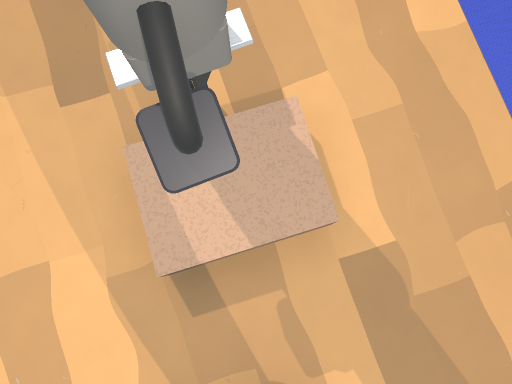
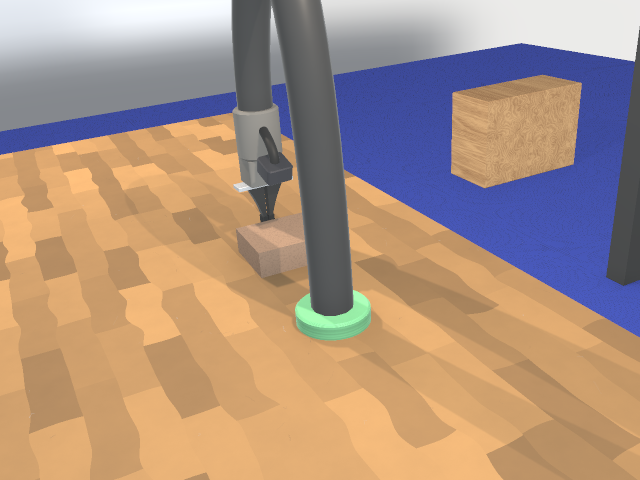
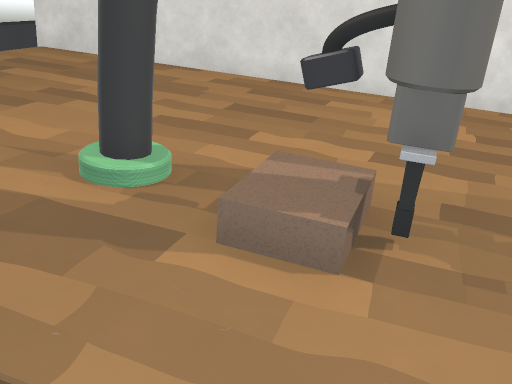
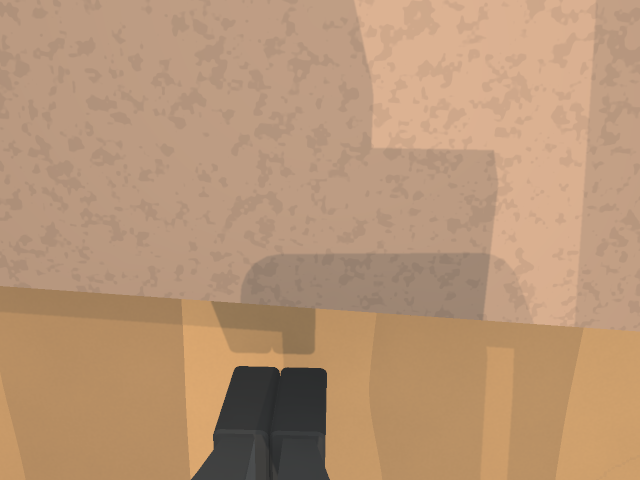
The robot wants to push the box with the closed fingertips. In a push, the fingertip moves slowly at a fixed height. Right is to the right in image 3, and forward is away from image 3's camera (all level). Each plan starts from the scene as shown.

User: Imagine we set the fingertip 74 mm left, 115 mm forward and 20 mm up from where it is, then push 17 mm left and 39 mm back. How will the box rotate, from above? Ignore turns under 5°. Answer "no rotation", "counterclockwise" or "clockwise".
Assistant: counterclockwise

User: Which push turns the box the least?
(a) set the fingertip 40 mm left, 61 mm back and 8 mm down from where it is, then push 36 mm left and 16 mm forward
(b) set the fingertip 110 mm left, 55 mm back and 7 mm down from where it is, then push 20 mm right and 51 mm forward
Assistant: (b)

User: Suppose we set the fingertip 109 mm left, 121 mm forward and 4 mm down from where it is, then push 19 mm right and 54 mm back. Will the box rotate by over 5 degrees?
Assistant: Yes.
